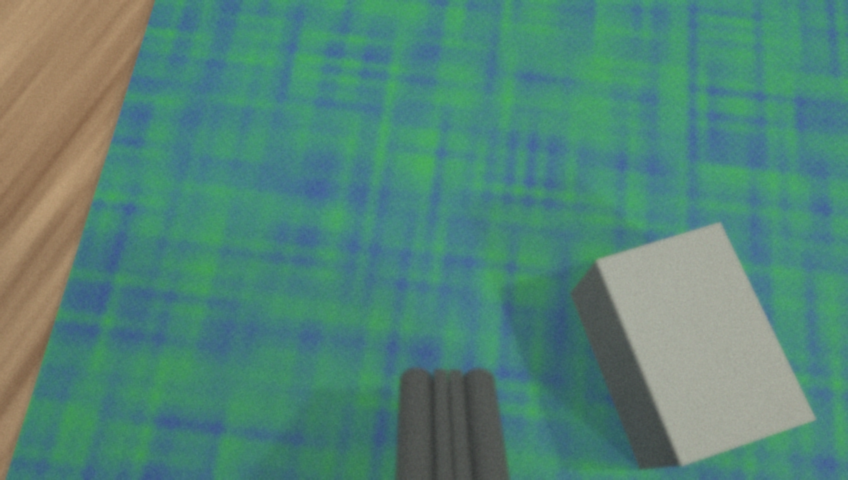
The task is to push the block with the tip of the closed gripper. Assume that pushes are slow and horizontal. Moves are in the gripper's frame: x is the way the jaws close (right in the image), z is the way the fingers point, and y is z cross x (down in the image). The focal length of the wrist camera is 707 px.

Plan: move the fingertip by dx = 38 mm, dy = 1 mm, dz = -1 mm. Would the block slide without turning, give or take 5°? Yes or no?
No

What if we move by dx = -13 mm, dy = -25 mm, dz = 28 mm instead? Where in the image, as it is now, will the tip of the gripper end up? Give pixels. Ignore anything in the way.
(363, 186)
